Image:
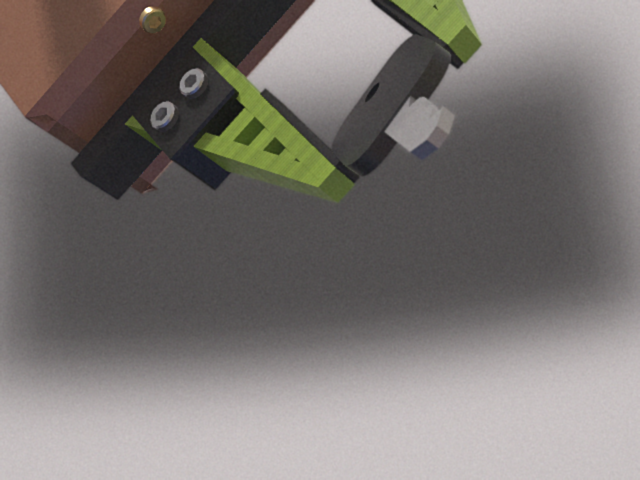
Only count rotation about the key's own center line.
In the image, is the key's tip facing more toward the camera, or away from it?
toward
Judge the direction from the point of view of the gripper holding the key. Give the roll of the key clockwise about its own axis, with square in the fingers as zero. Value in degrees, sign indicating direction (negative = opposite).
7
